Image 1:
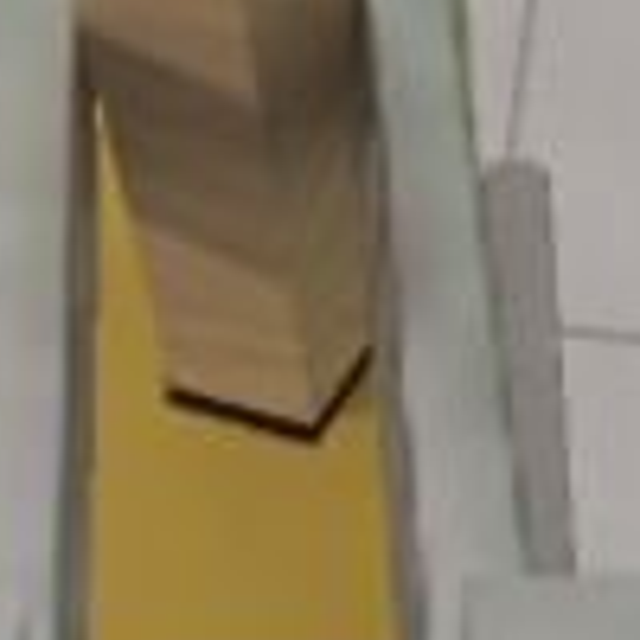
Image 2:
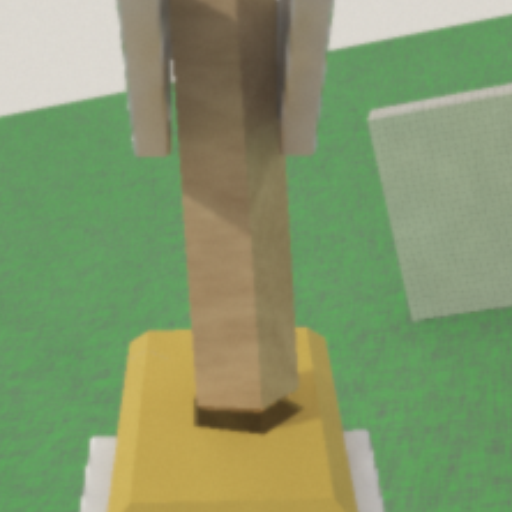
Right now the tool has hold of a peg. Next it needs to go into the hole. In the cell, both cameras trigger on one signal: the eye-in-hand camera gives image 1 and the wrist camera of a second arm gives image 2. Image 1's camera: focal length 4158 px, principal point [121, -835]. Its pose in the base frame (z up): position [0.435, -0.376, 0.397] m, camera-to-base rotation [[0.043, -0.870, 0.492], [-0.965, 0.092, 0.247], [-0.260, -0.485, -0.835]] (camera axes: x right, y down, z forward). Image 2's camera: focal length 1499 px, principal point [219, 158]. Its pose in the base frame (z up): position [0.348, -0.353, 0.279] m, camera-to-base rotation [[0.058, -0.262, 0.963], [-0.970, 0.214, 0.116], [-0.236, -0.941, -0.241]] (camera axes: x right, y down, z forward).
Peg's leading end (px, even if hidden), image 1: [270, 313]
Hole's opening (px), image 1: [271, 321]
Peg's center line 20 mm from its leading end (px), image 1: [239, 142]
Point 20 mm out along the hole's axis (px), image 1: [261, 192]
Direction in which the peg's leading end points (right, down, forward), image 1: [0.09, 0.56, 0.82]
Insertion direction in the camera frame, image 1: [0.05, 0.49, 0.87]
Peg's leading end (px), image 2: [243, 397]
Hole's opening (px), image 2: [243, 409]
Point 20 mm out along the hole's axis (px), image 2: [239, 209]
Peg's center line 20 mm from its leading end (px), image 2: [229, 192]
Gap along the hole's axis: 1.2 mm
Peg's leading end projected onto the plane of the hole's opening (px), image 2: [243, 409]
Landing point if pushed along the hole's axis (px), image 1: [270, 320]
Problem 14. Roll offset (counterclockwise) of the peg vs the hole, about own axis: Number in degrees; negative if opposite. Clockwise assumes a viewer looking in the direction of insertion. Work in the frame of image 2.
0
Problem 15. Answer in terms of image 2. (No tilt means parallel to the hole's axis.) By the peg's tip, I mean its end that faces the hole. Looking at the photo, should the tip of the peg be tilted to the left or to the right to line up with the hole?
To the left.
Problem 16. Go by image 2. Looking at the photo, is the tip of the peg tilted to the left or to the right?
To the right.
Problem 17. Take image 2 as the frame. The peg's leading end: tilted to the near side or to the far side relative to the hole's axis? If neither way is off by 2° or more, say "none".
Near side
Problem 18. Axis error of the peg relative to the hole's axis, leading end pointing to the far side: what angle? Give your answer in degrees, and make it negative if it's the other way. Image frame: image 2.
-5
